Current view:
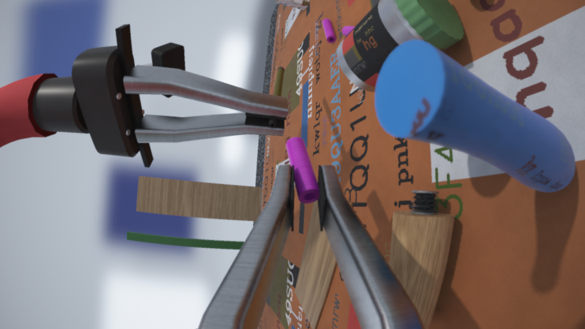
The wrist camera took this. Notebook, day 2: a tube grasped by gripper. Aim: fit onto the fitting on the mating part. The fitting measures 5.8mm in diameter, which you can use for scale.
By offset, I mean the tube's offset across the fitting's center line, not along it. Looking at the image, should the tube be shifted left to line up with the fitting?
Yes
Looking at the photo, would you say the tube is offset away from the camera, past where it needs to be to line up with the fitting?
No
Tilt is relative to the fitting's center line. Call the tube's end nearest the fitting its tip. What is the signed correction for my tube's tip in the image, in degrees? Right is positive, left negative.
11°
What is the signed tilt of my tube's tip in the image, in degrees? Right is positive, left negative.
-11°
